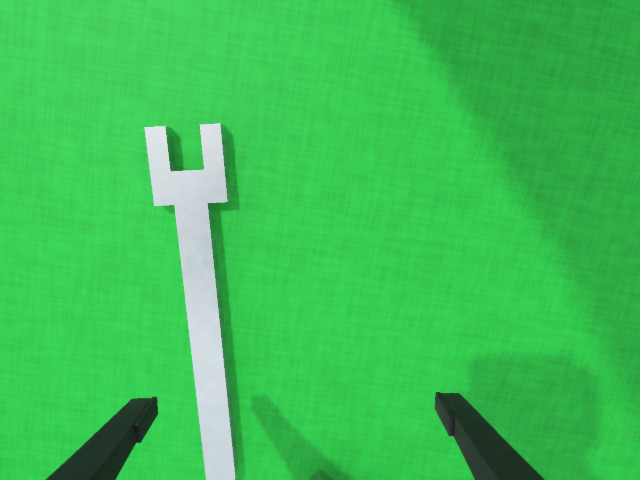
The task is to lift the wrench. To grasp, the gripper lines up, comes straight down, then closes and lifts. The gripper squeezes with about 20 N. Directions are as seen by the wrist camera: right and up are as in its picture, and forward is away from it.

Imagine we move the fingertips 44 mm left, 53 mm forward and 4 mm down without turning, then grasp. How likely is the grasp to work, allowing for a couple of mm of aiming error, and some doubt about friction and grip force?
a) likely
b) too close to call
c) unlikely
b
